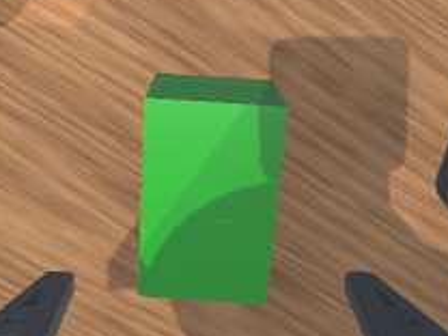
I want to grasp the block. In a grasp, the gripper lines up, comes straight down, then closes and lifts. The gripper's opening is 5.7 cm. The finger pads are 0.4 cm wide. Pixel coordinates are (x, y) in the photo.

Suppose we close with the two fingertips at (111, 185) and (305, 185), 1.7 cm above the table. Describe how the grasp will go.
It's held firmly, and lifts cleanly.
